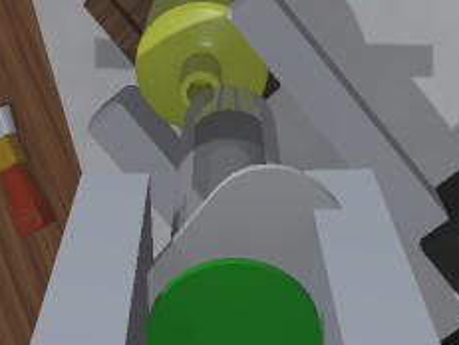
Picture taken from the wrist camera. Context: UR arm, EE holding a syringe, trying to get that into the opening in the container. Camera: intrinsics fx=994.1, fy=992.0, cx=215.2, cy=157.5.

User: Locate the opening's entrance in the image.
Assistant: [200, 93]

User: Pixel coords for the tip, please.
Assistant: [228, 93]

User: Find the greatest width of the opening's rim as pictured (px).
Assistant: 28

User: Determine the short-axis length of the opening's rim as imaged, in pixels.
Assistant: 27

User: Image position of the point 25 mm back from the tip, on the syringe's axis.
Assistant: [229, 136]

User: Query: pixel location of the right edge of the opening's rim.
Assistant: [214, 93]

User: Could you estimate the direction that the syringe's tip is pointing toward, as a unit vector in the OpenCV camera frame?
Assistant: [0.00, -0.37, 0.93]

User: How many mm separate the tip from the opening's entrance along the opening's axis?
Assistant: Unclear when looking along the axis: about 0 to 14 mm. A side view would settle it.

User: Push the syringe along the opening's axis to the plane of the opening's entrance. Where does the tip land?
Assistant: [228, 93]

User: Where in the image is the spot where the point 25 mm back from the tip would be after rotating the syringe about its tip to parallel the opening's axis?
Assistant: [230, 128]

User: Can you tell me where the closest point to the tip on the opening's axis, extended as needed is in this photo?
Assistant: [200, 93]

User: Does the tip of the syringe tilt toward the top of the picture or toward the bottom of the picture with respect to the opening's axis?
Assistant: Up

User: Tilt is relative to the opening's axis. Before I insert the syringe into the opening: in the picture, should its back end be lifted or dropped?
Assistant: Lifted

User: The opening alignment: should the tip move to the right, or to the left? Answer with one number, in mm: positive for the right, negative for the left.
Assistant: -5.7

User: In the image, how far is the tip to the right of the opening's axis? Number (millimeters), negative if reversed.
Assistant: 5.7

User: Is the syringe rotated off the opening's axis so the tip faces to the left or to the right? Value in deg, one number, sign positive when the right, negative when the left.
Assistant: 1
